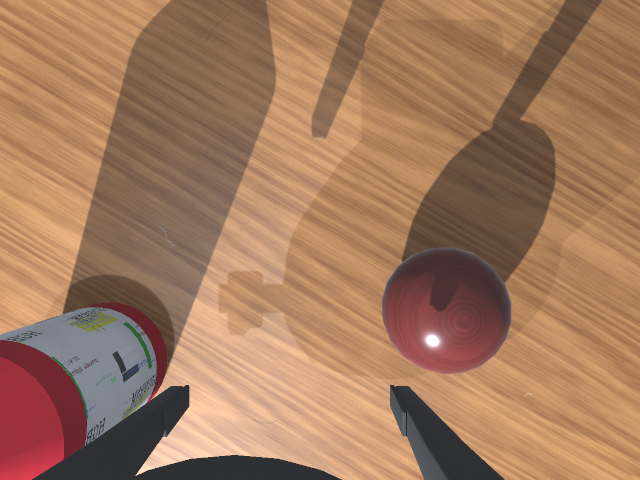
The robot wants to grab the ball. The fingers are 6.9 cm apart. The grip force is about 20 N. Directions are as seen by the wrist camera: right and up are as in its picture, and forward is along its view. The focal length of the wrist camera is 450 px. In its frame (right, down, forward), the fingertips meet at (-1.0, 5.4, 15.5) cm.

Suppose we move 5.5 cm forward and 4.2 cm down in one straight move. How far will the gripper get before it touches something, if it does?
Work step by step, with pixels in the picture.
Path of the gripper's tip: (289, 395) to (298, 444)
Height above the table: 7.3 cm to 1.8 cm
Nothing is in the way.
Answer: All the way

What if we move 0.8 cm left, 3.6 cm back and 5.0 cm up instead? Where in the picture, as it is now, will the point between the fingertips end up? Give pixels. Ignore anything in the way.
(249, 251)

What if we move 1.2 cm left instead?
(254, 395)

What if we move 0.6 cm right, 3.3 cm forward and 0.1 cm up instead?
(309, 365)

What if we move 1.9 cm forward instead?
(293, 378)

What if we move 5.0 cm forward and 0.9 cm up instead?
(297, 338)

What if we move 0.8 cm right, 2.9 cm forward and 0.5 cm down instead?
(315, 384)

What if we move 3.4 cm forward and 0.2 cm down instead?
(295, 372)
